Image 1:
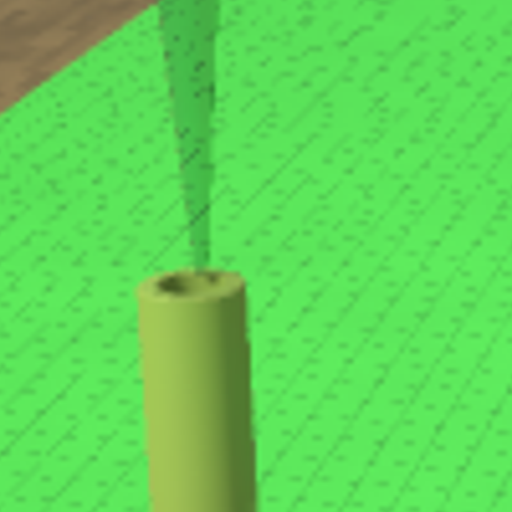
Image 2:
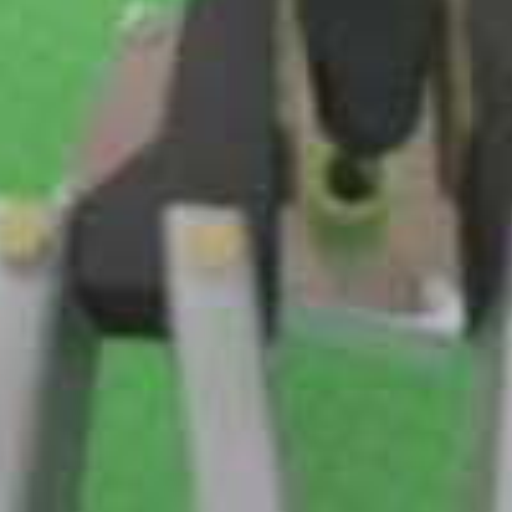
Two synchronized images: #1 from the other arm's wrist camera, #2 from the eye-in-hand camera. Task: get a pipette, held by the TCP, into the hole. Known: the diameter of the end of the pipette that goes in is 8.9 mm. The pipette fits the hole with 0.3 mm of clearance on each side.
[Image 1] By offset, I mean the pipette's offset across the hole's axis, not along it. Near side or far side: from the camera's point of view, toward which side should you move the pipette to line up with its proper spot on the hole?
Near side

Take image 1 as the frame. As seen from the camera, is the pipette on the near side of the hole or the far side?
far

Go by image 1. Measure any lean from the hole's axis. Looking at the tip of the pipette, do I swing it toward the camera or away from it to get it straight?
Toward

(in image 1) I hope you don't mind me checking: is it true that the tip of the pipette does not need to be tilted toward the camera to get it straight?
No

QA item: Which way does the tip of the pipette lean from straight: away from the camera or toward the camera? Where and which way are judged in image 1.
The tip leans 3° away from the camera.

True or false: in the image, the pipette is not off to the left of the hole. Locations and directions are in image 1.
True

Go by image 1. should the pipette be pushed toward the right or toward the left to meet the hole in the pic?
toward the left
